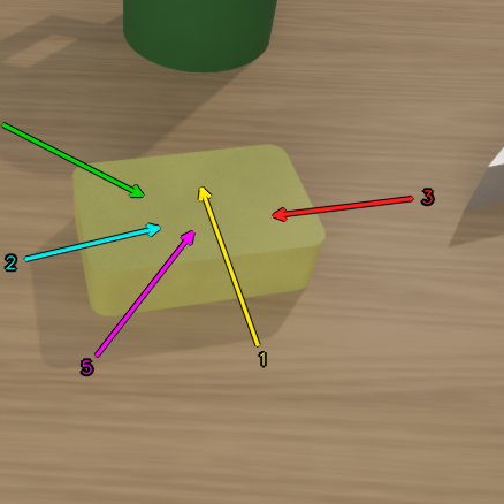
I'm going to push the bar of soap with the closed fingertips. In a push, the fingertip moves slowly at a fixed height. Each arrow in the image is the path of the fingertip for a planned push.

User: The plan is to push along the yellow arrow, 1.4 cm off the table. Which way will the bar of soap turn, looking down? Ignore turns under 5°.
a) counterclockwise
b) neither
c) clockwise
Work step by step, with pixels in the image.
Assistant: The push goes from (257, 344) to (201, 189).
In the image, it goes mostly up.
The center of mass is at (192, 226). Projected to the push's height, it's at (192, 220).
The push's line passes right of the center of mass.
Pushing up, right of the center of mass, turns it counterclockwise.
Answer: a
